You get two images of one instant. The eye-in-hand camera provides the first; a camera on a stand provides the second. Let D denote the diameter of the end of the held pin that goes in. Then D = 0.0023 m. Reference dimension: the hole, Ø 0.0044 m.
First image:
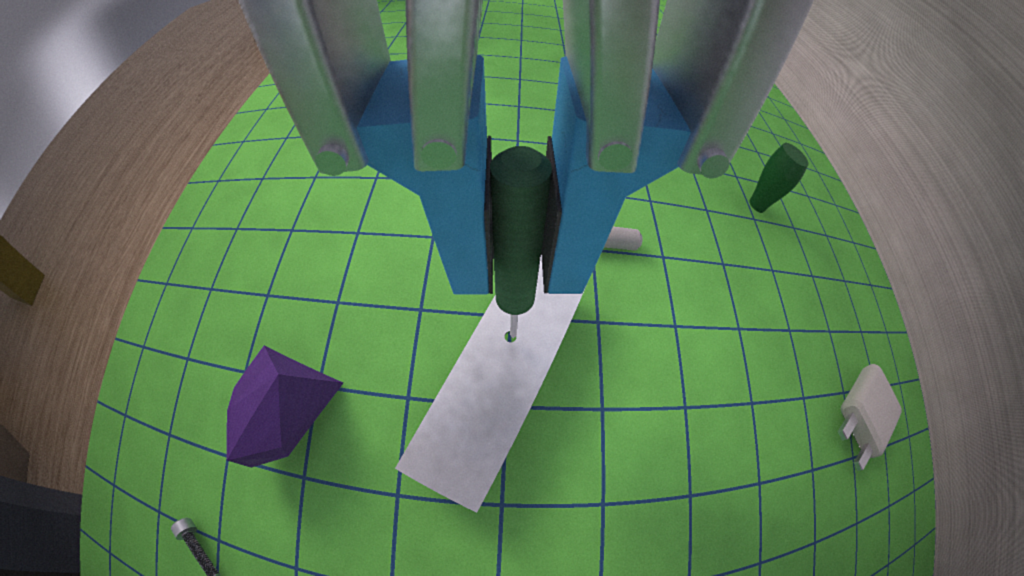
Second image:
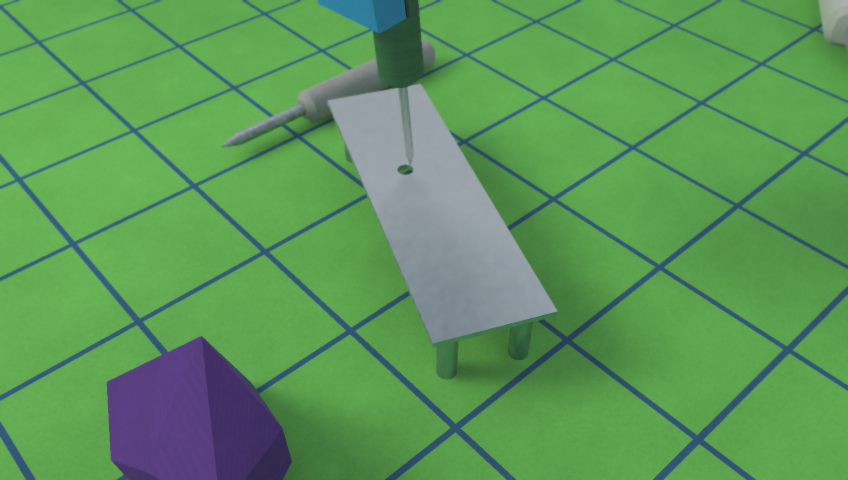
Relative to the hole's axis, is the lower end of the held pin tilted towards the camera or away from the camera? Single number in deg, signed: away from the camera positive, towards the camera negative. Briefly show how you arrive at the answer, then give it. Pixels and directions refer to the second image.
If it were straight, the held pin would be seen about 52° from end-on
It's seen about 51° from end-on
Its top leans 52 - 51 = 1° towards the camera, so its lower end points away from the camera
Answer: +1
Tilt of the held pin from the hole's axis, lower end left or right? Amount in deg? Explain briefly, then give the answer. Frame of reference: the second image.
Lower end at (410, 164)
30 mm back along its center line: (400, 68)
If it were straight, that would be at (409, 66)
The difference has a component of 8.9 px left
At about 4.16 px/mm, that's 8.9 / 4.16 = 2.1 mm
Its top leans asin(2.1 / 30) = 4° that way, so its lower end points right
Answer: right, 4 degrees
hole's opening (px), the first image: (510, 336)
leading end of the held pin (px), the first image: (513, 337)
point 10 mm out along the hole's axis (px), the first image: (513, 325)
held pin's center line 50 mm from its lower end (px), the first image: (517, 252)
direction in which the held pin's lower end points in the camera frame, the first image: [0.00, 0.52, 0.86]
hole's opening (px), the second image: (405, 169)
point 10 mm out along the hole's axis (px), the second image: (405, 139)
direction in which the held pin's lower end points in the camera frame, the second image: [0.07, 0.71, 0.70]
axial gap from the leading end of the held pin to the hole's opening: 2.0 mm
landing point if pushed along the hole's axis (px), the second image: (410, 170)
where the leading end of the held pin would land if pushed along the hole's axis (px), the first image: (512, 339)
